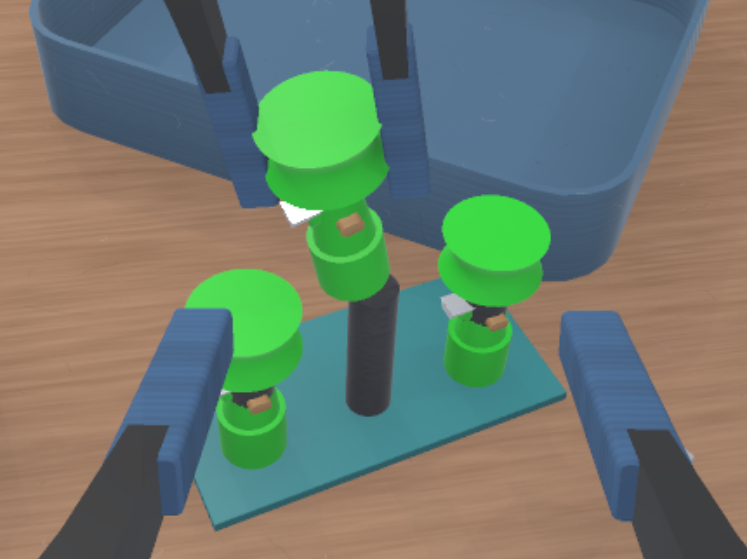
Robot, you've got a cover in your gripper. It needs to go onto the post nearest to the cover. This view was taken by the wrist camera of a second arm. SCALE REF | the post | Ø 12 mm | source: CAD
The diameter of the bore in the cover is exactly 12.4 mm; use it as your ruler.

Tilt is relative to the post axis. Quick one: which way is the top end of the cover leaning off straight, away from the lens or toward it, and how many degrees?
Toward the lens, 7.3°
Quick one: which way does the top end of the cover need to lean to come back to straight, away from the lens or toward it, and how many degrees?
Away from the lens, 7.3°
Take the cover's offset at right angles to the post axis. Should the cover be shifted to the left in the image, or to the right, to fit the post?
It should be shifted to the right.
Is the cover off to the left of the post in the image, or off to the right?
It's off to the left.
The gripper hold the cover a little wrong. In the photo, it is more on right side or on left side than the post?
Left side
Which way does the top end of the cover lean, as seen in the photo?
Left
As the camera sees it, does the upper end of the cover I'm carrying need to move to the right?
Yes
